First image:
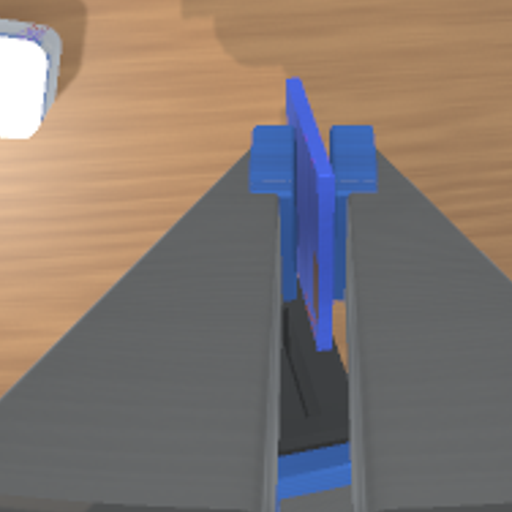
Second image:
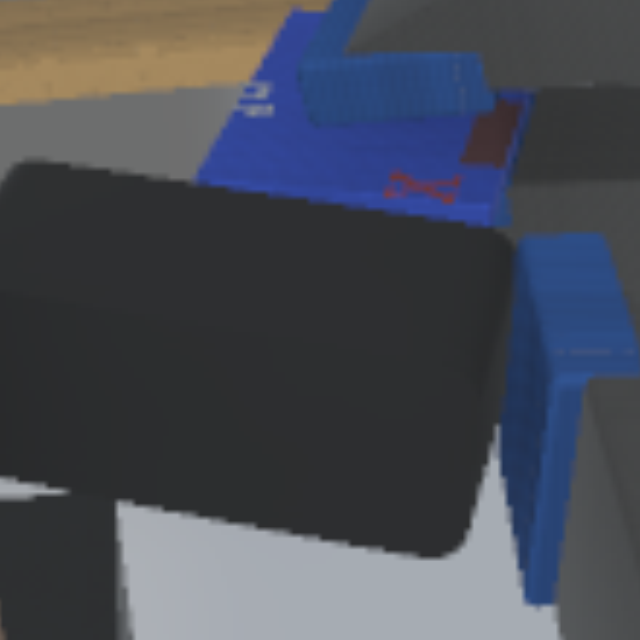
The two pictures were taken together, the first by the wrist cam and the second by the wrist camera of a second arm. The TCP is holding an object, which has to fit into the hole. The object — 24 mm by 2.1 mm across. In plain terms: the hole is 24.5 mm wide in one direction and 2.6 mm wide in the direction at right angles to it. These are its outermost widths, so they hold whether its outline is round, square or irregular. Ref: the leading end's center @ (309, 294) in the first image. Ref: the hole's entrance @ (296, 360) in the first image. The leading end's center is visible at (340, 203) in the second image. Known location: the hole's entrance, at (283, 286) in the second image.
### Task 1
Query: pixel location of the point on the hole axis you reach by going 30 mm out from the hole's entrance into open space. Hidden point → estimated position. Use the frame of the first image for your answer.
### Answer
(290, 224)
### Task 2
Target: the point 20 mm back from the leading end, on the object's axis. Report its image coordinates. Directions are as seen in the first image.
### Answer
(308, 193)
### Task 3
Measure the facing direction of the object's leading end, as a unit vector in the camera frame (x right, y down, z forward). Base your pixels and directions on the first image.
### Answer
[0.01, 0.86, 0.51]
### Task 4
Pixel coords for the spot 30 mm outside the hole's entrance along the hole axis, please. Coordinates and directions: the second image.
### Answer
(374, 89)
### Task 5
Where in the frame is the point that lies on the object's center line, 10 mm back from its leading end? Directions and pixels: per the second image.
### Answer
(367, 142)
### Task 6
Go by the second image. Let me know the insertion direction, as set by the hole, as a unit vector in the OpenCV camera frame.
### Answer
[-0.30, 0.51, -0.81]
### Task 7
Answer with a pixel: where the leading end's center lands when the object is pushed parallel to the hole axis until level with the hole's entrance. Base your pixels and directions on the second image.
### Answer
(291, 315)
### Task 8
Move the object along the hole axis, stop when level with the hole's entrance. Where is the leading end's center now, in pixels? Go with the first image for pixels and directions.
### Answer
(311, 359)
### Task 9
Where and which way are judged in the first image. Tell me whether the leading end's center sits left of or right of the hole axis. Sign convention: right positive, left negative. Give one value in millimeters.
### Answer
2
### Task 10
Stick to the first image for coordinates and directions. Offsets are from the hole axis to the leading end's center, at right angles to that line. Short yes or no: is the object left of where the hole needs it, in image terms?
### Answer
No
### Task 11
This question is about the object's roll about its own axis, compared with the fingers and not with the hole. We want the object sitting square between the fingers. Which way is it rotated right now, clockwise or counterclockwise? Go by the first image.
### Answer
Right now it's rotated counterclockwise, by 11°.
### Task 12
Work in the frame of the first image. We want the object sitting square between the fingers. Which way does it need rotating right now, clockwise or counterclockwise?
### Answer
It needs rotating clockwise, by 11°.
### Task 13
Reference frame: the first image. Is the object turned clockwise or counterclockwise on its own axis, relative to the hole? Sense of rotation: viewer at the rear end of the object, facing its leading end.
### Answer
clockwise
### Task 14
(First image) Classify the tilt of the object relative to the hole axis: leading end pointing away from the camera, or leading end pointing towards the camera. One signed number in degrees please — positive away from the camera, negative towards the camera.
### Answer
0
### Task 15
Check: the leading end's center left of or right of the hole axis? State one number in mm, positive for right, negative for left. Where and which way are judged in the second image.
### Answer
1
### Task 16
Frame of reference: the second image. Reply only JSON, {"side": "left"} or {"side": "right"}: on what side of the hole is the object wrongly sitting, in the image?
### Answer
{"side": "right"}
